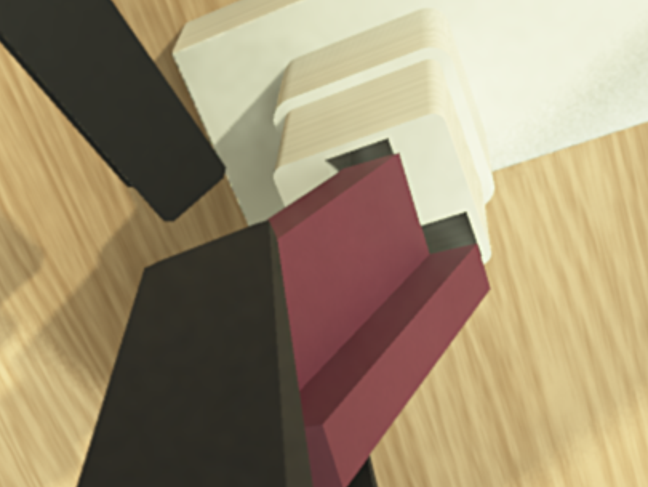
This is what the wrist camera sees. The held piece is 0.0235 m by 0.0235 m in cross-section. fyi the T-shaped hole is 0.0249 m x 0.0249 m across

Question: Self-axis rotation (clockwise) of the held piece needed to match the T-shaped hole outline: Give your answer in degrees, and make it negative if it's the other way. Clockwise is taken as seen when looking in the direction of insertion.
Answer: 0.0
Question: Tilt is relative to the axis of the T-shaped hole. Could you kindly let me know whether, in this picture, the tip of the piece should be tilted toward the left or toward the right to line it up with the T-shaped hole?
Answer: The tip should be tilted toward the left.
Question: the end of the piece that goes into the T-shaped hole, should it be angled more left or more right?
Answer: left
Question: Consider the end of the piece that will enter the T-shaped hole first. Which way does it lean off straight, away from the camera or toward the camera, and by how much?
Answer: Away from the camera, 12.7°
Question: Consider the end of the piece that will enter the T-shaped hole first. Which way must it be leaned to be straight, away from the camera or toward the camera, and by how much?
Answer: Toward the camera, 12.7°
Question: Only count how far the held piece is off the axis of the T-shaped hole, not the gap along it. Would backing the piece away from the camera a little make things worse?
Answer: No
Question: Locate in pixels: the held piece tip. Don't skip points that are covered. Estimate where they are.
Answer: (392, 233)
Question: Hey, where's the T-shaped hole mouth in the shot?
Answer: (381, 215)
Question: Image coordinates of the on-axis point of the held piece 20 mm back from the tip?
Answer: (353, 269)
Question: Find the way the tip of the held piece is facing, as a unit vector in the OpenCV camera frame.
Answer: [0.51, -0.34, 0.79]
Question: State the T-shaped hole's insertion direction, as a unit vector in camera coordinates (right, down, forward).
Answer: [0.24, -0.55, 0.80]
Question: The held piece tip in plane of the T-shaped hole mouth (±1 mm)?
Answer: No
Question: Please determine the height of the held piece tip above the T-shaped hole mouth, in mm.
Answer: 10.7
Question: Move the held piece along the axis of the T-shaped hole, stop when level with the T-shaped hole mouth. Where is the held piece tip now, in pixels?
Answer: (393, 203)
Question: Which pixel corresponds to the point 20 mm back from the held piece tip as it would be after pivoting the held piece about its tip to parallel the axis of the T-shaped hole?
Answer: (392, 299)
